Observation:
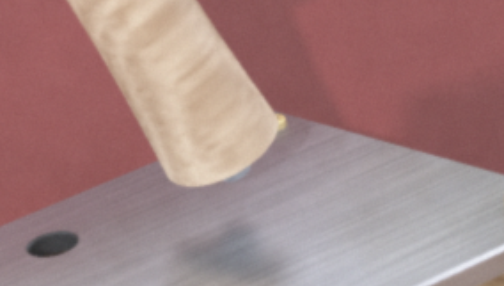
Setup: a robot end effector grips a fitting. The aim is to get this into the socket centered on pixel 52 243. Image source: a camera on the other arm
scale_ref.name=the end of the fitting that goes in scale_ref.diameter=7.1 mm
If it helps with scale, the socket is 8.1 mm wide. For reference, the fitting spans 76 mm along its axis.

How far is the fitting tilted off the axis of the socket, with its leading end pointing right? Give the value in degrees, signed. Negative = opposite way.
+20
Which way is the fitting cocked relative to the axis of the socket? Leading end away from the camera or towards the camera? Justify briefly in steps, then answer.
If it were straight, the fitting would be seen about 65° from end-on
It's seen about 56° from end-on
Its rear end leans 65 - 56 = 9° towards the camera, so its leading end points away from the camera
Answer: Away
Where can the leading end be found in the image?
(235, 171)
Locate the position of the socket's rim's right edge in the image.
(76, 239)
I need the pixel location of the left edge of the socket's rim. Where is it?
(28, 248)
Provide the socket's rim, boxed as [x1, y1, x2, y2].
[28, 232, 76, 256]
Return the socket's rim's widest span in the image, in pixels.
50
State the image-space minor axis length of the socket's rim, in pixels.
22
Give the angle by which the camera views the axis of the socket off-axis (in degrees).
63
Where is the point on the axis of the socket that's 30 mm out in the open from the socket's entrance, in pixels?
(12, 71)
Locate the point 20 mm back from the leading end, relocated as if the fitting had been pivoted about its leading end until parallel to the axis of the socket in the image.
(219, 48)
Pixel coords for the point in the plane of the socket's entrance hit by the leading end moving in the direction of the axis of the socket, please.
(239, 201)
